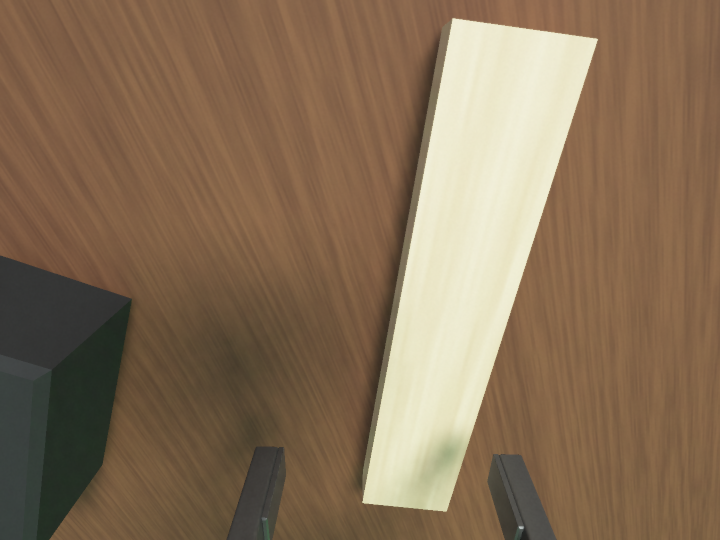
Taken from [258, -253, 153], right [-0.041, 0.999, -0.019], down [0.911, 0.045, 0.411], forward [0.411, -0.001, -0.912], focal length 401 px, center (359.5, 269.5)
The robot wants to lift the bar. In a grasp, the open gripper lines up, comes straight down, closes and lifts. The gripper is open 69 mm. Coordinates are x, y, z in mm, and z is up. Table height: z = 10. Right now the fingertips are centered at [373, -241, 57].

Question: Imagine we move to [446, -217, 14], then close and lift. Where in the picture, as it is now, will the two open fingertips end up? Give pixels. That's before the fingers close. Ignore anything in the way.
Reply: [352, 494] and [488, 499]

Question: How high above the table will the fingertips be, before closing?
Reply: 4 mm

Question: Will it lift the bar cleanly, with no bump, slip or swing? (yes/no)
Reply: no
